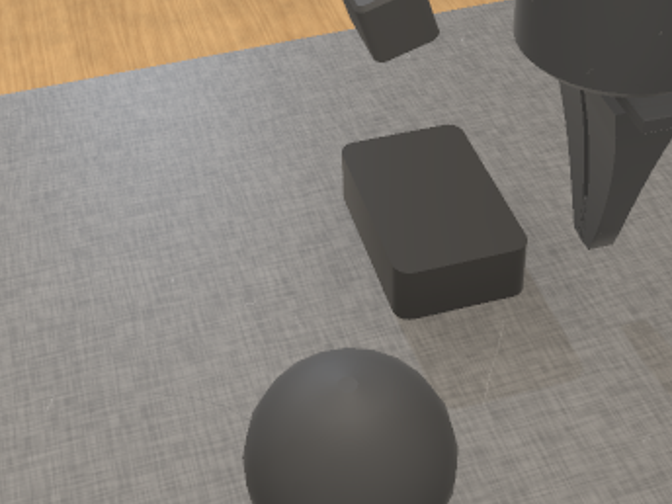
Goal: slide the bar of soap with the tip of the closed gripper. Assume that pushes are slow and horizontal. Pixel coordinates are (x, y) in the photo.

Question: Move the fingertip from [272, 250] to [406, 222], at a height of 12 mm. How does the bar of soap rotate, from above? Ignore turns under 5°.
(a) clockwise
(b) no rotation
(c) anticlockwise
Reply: b
